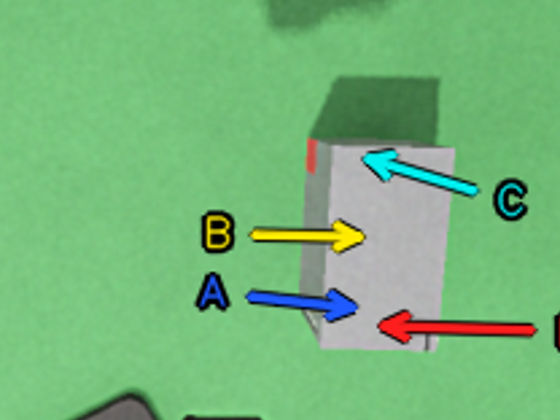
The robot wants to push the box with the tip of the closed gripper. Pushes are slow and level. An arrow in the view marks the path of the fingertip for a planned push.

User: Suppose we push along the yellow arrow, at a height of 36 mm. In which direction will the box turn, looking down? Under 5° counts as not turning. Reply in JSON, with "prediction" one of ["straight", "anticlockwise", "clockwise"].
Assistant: {"prediction": "straight"}
